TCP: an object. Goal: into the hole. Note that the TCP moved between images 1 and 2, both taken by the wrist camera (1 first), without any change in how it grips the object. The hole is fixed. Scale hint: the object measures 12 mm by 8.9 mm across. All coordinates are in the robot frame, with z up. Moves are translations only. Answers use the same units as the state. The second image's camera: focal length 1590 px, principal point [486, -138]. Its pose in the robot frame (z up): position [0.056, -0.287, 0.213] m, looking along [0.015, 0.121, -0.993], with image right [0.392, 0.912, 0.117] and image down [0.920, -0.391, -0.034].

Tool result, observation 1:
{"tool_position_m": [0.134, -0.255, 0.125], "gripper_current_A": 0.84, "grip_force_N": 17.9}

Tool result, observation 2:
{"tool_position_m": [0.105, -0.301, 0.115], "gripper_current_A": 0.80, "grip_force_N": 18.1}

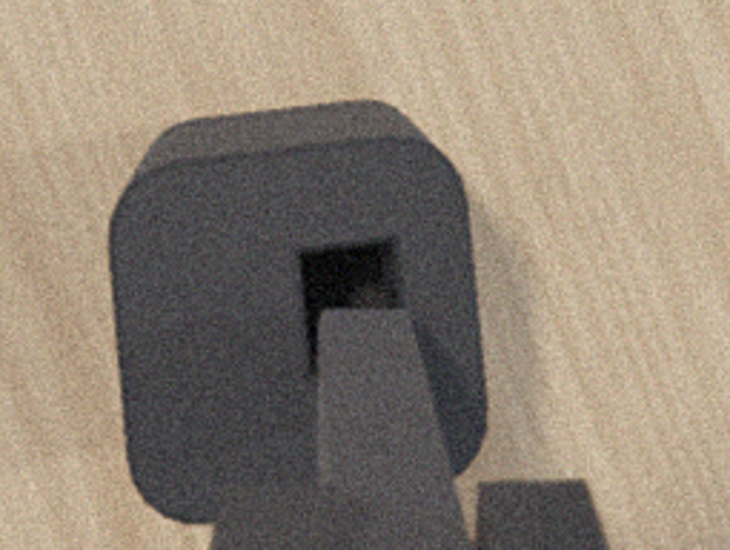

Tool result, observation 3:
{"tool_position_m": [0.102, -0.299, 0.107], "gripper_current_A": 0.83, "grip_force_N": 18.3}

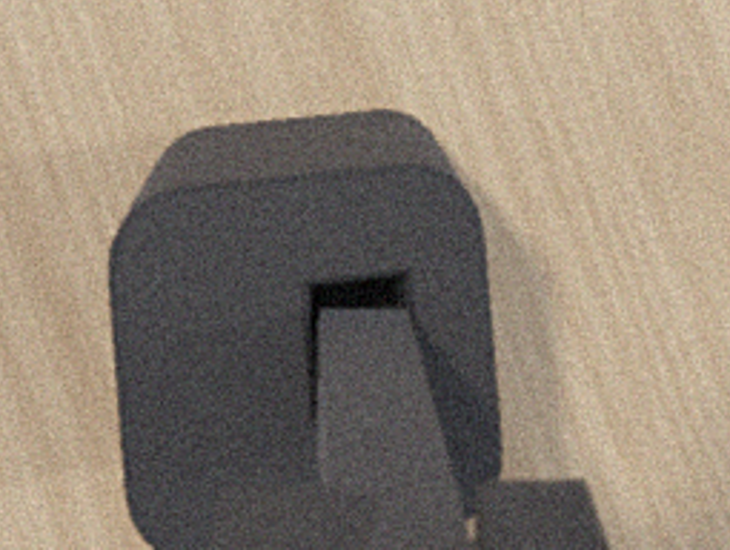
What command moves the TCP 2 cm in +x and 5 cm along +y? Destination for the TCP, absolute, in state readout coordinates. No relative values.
[0.122, -0.249, 0.107]
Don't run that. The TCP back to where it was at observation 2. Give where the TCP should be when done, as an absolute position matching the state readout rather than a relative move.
[0.105, -0.301, 0.115]
